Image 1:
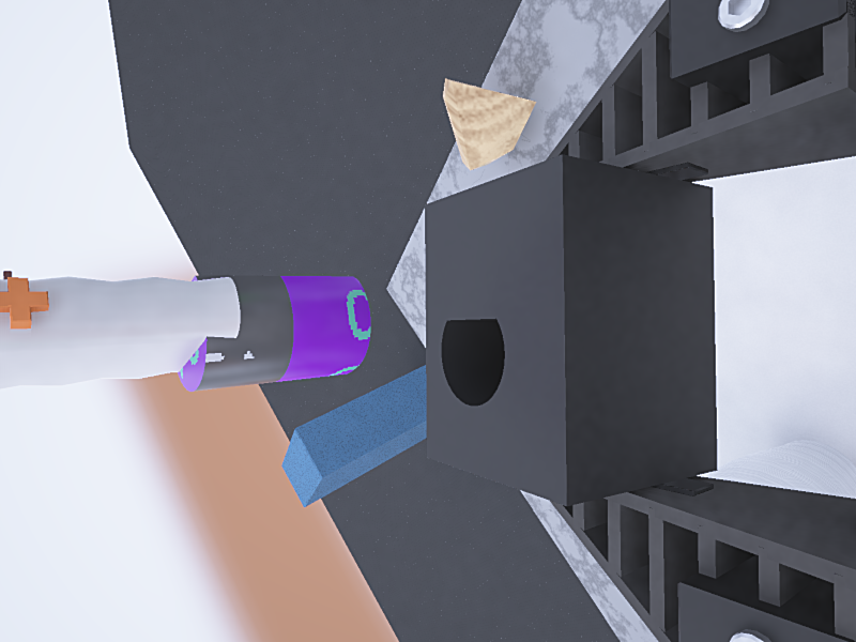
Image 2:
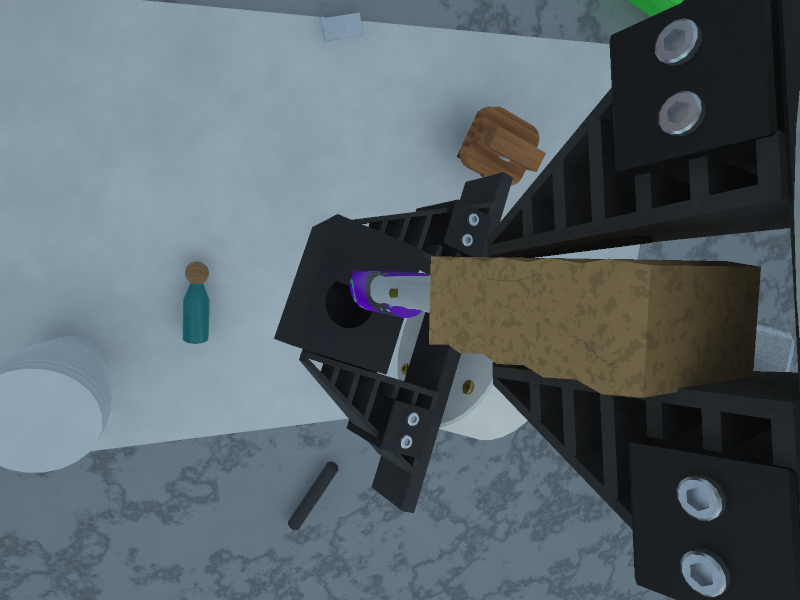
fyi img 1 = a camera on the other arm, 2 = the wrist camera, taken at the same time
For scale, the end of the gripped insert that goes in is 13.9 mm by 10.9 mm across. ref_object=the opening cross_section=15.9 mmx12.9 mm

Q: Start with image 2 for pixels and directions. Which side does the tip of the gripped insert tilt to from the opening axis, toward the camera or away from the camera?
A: Toward
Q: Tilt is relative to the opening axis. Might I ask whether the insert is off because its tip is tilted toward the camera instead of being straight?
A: Yes
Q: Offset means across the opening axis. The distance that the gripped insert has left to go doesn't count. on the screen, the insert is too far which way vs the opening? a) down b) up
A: b
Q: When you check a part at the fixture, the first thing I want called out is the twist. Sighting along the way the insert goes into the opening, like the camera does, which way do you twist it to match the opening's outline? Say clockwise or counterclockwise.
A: clockwise
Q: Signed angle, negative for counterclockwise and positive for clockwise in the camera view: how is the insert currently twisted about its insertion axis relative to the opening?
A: -20.1°
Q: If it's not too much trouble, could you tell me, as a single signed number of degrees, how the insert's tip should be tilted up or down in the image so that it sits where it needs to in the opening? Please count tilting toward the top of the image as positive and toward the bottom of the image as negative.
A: -4.7°
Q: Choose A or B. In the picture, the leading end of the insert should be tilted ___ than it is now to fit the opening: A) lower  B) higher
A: A
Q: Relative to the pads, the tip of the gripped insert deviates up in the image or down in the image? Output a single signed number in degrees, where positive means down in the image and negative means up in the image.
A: -6.9
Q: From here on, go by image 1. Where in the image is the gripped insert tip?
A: [344, 321]
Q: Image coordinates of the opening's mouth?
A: [470, 352]
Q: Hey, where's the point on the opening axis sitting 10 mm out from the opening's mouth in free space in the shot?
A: [412, 354]
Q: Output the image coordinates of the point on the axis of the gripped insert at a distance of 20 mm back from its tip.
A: [187, 329]
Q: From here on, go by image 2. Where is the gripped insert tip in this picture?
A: [372, 285]
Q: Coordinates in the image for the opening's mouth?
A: [350, 302]
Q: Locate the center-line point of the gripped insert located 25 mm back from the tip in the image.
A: [417, 291]
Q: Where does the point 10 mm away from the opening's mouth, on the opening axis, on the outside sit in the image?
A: [360, 302]
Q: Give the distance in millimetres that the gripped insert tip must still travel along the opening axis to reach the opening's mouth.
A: 19.6 mm
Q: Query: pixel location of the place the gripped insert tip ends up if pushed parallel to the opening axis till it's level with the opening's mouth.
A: [349, 286]
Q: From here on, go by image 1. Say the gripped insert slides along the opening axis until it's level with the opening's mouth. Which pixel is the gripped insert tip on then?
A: [463, 321]
